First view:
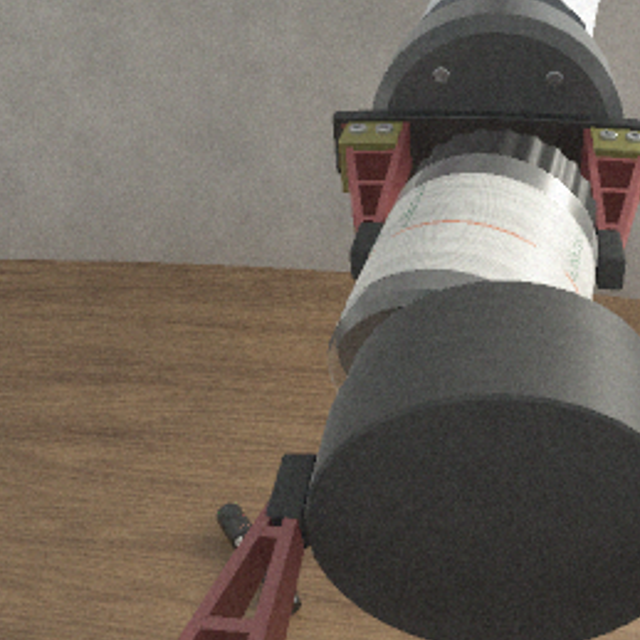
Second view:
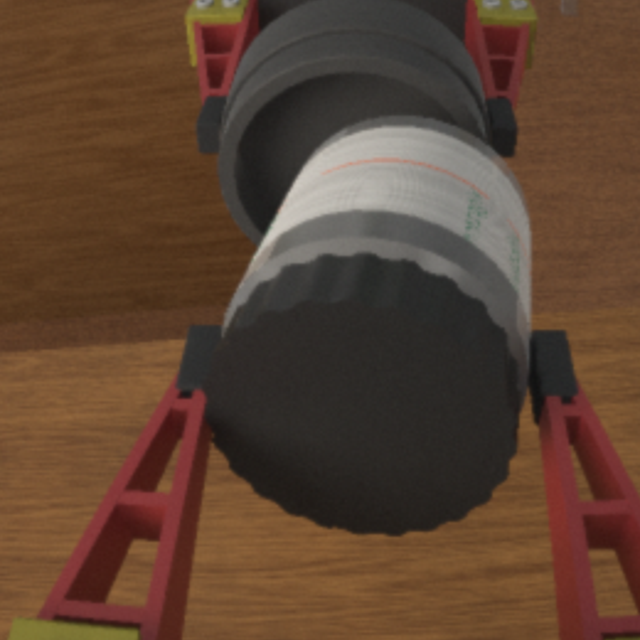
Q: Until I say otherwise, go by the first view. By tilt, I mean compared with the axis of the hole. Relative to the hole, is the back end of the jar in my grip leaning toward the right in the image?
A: Yes
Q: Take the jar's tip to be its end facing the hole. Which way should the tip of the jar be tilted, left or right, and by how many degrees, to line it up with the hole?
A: Right, 8.2 degrees
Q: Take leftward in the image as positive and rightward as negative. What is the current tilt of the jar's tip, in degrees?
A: 8.2°
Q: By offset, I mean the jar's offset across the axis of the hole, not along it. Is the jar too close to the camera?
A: No.
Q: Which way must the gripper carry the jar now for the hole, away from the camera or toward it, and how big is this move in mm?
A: Toward the camera, 4.6 mm.
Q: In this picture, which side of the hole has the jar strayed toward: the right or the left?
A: It has strayed toward the left.
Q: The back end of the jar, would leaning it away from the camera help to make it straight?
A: Yes
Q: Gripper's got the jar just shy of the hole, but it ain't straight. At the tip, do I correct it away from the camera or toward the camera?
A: Toward
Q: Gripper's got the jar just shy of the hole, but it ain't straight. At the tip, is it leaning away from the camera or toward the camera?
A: Away
